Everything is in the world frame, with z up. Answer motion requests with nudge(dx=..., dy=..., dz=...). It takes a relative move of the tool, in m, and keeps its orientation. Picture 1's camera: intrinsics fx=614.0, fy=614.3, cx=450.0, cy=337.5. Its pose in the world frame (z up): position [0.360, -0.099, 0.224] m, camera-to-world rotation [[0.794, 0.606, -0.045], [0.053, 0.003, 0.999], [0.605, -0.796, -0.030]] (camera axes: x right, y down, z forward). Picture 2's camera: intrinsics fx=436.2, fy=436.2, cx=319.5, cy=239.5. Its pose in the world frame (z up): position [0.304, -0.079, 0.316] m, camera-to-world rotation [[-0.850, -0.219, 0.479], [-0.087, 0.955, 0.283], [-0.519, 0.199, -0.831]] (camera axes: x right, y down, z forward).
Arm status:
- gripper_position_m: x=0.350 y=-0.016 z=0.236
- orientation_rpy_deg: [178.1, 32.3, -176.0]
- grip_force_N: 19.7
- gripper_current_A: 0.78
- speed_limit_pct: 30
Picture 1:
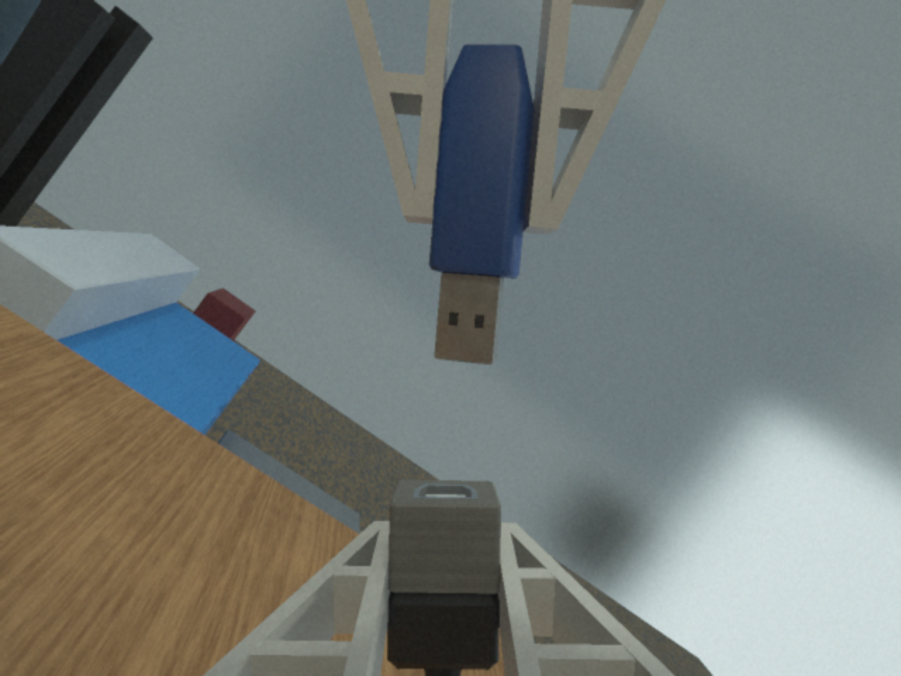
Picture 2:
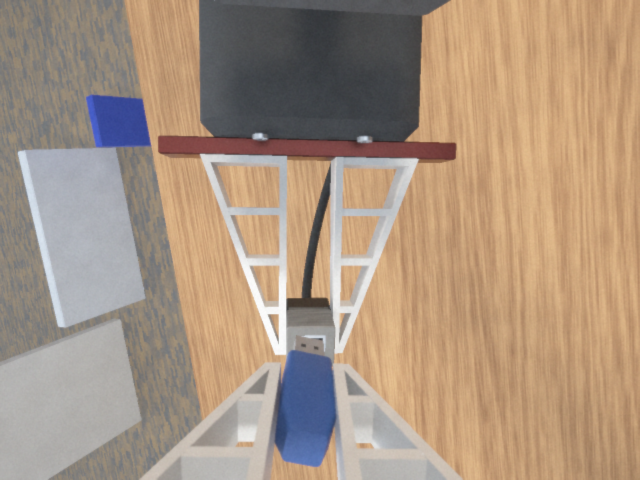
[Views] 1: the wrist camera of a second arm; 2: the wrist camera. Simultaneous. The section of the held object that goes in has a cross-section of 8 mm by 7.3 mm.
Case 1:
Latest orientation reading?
[178.1, 32.3, -176.0]

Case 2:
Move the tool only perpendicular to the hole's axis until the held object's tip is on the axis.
nudge(dx=-0.003, dy=0.012, dz=-0.002)

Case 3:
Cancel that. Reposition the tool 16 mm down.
nudge(dx=0.000, dy=0.000, dz=-0.016)
